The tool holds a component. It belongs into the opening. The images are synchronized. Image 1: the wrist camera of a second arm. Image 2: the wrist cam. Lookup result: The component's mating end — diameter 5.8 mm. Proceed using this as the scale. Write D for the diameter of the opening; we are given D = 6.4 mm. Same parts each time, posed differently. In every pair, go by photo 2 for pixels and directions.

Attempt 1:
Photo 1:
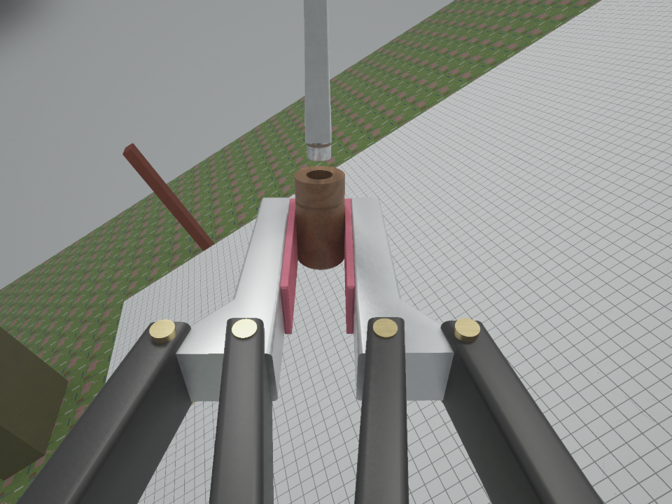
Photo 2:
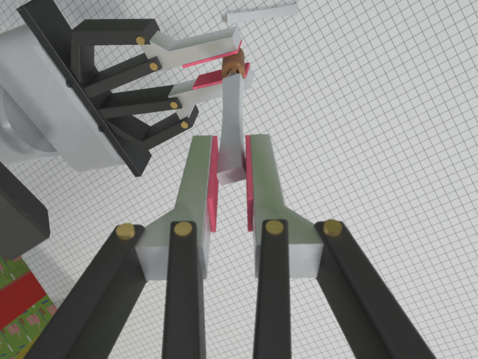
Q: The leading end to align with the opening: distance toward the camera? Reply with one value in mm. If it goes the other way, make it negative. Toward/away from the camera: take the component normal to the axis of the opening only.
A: 0.0
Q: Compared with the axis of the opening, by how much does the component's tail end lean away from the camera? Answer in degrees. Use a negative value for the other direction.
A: 0
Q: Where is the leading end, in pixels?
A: (233, 76)
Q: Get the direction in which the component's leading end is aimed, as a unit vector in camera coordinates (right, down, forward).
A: [-0.01, -0.65, 0.76]

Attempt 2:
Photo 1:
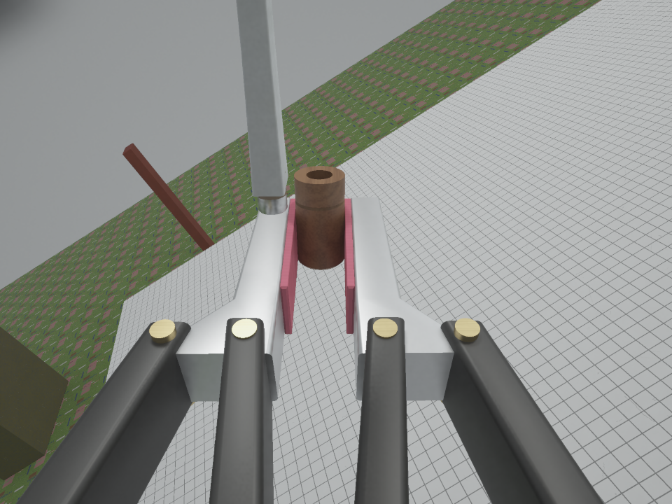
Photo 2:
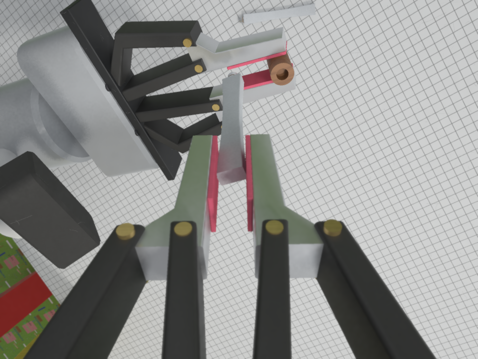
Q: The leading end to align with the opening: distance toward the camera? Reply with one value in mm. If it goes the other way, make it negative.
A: -5.5
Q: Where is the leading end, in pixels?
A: (233, 76)
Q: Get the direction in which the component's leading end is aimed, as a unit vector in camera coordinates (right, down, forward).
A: [-0.01, -0.65, 0.76]

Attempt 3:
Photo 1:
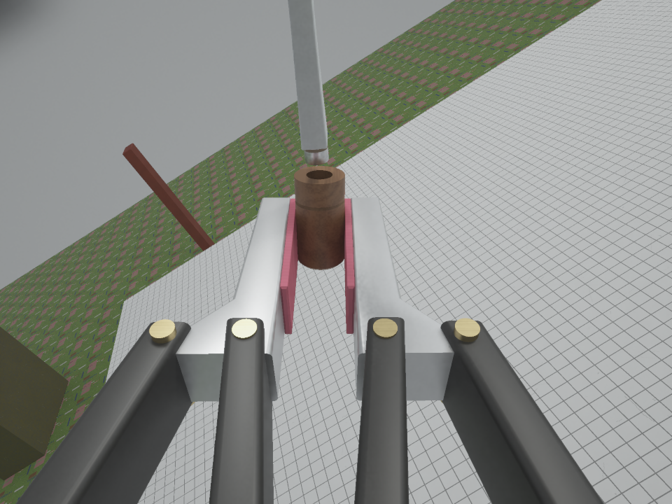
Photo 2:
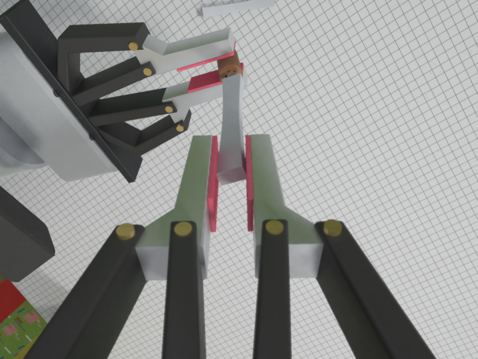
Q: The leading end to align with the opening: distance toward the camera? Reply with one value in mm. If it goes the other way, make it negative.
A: -0.7
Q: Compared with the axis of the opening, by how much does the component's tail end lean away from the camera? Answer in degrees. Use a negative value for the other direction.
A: -3
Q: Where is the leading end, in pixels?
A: (233, 76)
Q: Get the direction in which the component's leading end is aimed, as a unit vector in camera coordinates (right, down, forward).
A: [-0.01, -0.65, 0.76]

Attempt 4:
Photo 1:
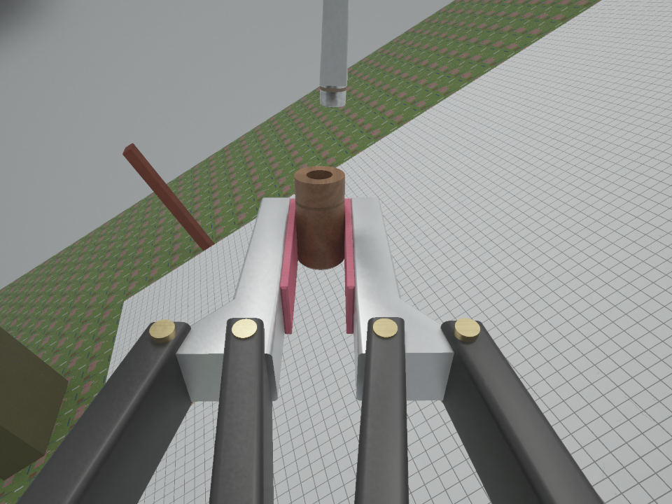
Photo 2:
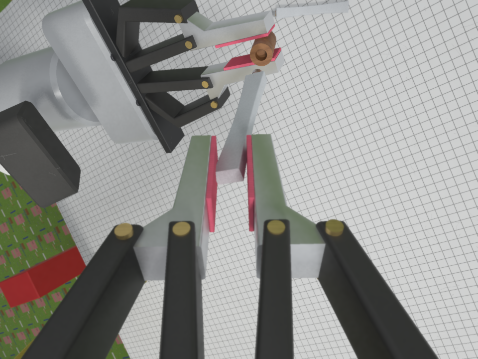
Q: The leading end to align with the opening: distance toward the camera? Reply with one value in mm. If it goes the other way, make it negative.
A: +3.2
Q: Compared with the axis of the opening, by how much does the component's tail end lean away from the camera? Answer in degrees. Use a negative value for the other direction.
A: +2
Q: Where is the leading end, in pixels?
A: (257, 74)
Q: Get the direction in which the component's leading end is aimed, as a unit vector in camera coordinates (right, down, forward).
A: [0.17, -0.67, 0.73]

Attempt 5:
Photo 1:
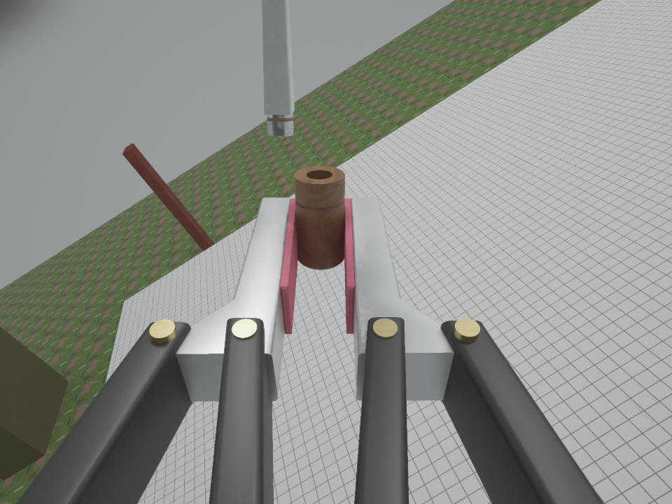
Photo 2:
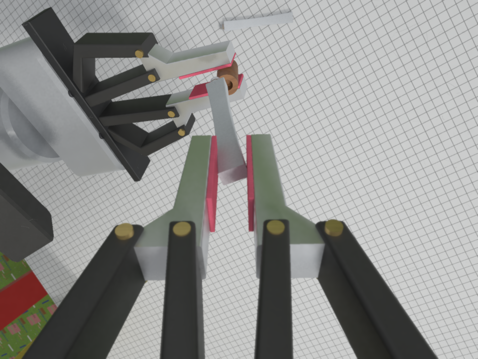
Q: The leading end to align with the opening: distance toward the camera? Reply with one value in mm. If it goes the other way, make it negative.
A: -6.6
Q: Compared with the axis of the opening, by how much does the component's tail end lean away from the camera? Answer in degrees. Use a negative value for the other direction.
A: -3
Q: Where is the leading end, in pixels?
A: (215, 81)
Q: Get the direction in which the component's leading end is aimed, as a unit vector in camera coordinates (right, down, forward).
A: [-0.13, -0.62, 0.77]

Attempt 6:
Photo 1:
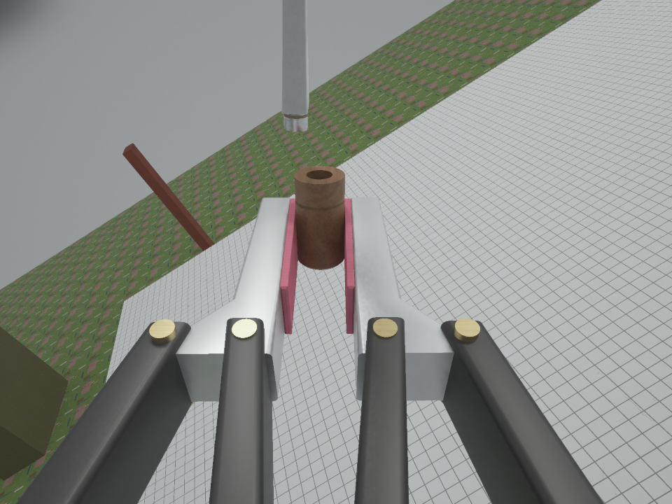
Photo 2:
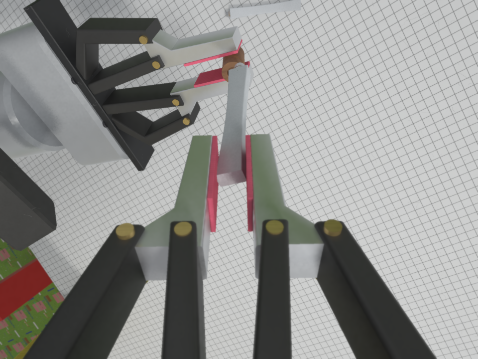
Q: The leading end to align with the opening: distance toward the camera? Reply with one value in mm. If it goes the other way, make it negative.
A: -7.6
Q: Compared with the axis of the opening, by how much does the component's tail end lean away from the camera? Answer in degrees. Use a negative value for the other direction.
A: +3
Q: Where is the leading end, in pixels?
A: (240, 67)
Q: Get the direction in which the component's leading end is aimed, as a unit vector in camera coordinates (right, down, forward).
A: [0.04, -0.71, 0.70]
